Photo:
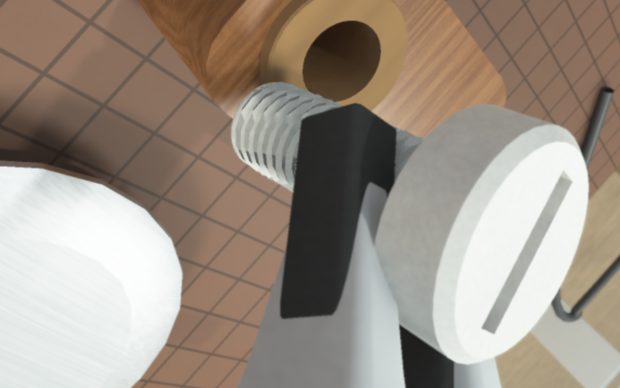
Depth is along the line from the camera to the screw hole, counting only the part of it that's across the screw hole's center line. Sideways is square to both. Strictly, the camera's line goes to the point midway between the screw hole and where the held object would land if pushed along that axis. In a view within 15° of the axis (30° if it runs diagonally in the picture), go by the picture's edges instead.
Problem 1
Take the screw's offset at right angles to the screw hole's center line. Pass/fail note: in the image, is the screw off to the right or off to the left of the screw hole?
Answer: Off to the left
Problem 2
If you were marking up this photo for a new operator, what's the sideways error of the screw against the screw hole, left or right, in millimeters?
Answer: Left, 17.2 mm
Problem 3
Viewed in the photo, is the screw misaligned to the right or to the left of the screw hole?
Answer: Left
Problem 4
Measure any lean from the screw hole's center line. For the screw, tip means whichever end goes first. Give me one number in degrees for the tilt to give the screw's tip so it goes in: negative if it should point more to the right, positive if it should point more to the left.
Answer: -15°
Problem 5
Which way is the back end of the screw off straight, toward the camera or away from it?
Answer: Toward the camera, by 2°.
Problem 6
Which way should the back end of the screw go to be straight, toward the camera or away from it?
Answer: Away from the camera, by 2°.
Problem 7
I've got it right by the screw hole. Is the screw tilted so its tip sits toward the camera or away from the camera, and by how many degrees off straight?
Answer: Tip away from the camera, 2°
